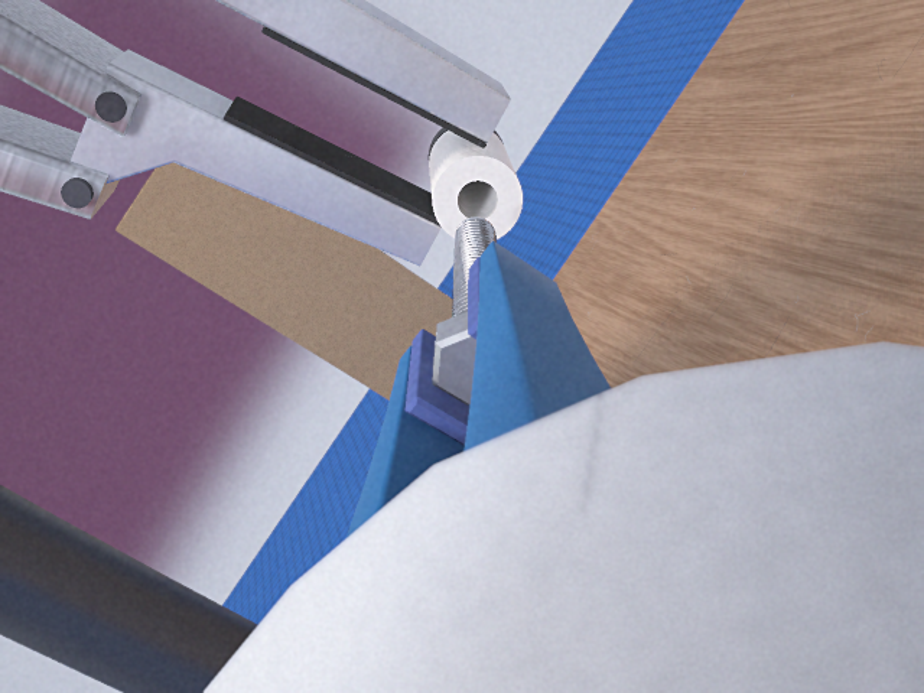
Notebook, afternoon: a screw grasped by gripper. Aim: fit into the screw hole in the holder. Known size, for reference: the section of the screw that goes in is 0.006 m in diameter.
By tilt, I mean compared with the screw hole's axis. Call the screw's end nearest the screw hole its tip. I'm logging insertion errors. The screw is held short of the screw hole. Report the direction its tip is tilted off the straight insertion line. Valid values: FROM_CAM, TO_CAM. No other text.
TO_CAM
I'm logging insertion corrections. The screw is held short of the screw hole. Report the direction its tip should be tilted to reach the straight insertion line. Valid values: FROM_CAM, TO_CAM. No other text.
FROM_CAM
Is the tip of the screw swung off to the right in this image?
Yes.
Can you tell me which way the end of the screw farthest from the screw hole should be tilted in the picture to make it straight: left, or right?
Right
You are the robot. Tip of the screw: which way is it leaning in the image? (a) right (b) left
a
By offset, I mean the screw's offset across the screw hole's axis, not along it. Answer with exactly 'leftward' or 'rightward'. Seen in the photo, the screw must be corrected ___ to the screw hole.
rightward
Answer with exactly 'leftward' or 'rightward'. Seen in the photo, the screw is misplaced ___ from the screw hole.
leftward
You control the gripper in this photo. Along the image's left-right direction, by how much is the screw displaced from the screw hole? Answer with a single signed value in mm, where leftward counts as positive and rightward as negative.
+1.5 mm
